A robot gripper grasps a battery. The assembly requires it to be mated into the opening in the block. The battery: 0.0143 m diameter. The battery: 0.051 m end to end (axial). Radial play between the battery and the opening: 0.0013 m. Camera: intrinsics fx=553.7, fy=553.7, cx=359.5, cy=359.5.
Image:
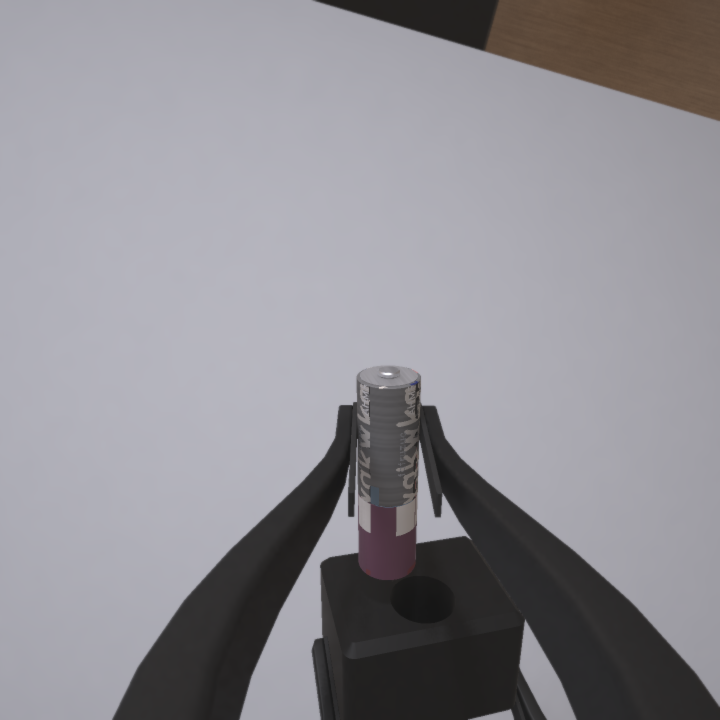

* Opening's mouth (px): [422, 598]
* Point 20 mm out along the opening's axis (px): [425, 532]
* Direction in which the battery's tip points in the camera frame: [0.01, 0.94, 0.33]
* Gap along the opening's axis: 11.5 mm
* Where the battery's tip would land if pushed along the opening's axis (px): [386, 598]
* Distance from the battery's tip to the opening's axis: 9.3 mm
